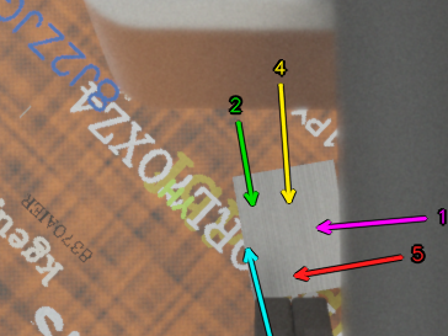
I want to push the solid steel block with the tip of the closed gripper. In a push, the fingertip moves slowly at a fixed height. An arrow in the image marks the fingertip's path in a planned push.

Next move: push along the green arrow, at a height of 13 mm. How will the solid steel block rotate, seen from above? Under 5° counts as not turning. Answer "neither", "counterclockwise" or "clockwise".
counterclockwise
